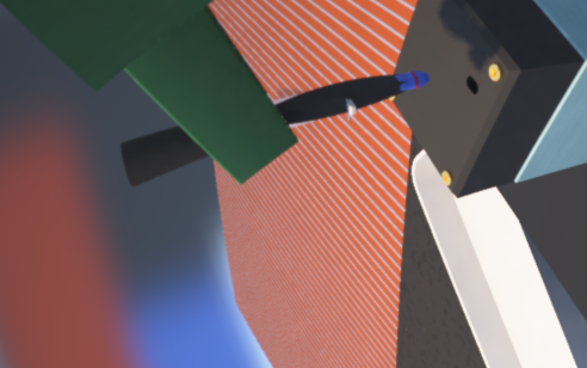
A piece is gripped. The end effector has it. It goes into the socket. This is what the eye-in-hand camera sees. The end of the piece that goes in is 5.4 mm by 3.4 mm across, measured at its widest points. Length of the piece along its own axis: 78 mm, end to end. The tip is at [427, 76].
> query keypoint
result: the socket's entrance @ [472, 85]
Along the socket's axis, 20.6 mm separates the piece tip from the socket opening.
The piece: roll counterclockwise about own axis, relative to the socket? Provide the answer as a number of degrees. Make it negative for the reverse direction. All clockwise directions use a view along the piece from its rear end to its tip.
+20
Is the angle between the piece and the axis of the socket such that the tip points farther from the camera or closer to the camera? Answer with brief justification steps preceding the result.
If it were straight, the piece would be seen about 59° from end-on
It's seen about 71° from end-on
Its rear end leans 71 - 59 = 12° farther from the camera, so its tip points closer to the camera
=> Closer
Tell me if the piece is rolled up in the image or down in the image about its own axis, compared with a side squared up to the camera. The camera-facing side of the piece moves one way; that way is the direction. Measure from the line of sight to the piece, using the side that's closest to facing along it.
Down
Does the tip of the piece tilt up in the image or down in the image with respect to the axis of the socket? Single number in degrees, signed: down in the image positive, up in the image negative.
-2
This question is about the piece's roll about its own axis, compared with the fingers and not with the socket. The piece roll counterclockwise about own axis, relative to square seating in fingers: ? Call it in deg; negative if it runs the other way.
+22
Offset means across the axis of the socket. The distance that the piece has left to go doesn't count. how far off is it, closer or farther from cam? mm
closer, 10.8 mm
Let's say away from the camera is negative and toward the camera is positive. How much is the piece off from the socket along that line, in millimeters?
+10.8 mm
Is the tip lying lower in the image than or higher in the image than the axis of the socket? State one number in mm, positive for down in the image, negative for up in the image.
-4.5
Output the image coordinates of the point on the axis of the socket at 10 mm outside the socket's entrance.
[443, 90]
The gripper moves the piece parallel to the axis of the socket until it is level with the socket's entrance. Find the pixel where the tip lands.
[491, 65]
